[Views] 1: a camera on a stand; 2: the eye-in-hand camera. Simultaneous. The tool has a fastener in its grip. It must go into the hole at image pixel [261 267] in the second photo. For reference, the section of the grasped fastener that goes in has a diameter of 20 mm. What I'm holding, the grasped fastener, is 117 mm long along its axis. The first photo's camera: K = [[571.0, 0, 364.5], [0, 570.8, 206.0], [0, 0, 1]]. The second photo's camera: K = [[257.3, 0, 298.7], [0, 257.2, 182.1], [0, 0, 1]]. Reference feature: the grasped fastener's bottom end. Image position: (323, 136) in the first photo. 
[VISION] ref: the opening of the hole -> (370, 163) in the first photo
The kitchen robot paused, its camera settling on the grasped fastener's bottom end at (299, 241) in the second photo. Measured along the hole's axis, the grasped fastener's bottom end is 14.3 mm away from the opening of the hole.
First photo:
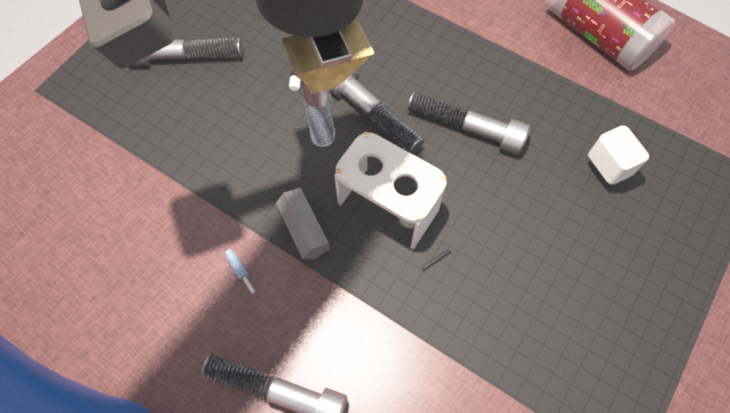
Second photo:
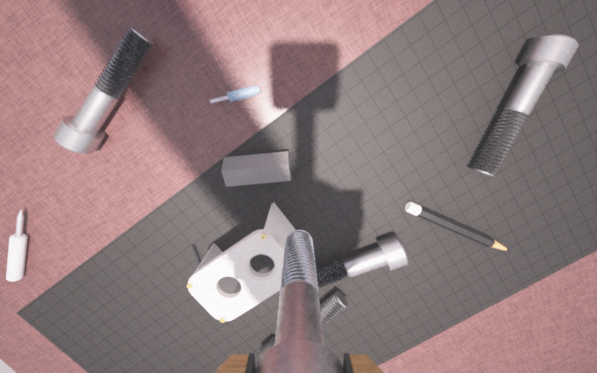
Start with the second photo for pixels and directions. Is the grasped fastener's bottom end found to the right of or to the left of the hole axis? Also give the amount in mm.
25.5 mm right

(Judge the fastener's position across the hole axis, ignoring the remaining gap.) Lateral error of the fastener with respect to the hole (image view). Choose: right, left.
Right

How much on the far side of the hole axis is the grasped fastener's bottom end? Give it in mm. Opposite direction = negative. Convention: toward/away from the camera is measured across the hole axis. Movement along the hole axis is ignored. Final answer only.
-34.4

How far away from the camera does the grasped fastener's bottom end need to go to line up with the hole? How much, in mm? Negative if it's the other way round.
34.4
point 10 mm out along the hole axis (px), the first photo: (370, 157)
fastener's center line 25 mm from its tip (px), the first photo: (320, 120)
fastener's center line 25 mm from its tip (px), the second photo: (299, 261)
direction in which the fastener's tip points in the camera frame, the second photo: [0.00, -0.26, 0.97]
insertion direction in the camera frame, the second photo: [0.00, -0.26, 0.97]
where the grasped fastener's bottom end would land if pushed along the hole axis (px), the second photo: (299, 232)
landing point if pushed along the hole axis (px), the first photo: (324, 145)
